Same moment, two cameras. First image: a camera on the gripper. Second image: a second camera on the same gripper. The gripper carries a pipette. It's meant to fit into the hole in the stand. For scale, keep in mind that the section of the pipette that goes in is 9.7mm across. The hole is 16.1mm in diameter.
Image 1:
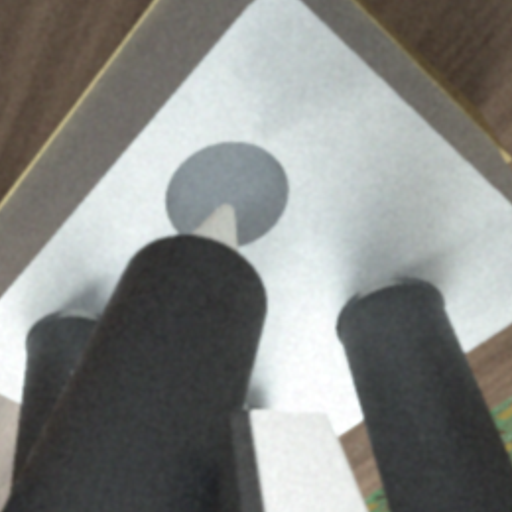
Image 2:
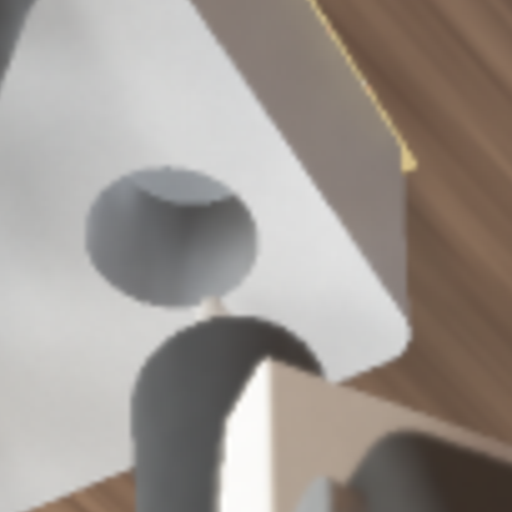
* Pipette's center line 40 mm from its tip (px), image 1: (134, 454)
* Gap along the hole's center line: 9.4 mm
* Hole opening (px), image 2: (171, 239)
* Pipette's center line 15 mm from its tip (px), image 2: (226, 386)
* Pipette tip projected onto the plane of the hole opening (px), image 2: (219, 243)
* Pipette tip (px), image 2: (211, 307)
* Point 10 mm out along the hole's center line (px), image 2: (159, 307)
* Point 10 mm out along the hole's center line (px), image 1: (234, 244)
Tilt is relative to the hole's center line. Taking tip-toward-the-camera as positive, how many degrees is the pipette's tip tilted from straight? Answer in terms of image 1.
-7 degrees
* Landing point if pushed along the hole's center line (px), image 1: (219, 169)
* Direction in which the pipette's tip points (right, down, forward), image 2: [-0.14, -0.30, 0.94]
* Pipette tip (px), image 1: (226, 211)
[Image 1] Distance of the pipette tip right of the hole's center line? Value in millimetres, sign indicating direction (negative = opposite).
-0.3
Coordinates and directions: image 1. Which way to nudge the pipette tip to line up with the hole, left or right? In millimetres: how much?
Right, 0.3 mm
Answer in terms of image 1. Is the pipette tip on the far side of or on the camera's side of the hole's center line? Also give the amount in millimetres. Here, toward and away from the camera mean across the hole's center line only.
Camera's side, 4.5 mm
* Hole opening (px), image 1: (226, 198)
